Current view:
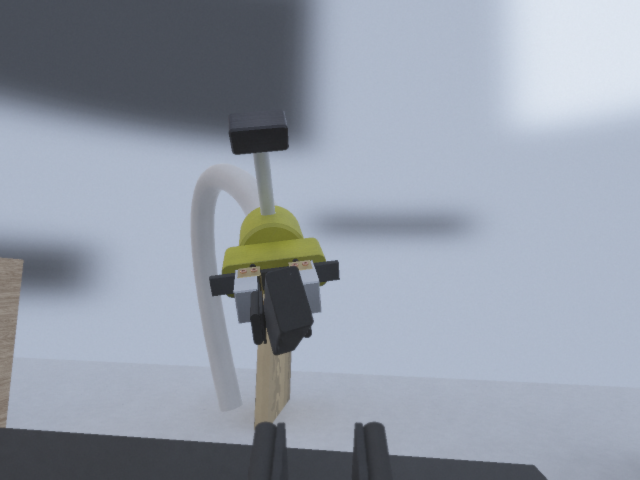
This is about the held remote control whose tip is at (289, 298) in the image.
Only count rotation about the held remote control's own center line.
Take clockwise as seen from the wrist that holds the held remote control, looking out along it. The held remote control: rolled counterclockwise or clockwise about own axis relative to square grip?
Clockwise

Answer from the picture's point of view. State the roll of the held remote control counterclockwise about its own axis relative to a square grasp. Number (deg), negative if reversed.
8

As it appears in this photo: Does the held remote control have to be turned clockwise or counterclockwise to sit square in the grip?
Clockwise

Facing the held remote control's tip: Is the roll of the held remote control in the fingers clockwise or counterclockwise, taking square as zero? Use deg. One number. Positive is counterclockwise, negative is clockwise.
8
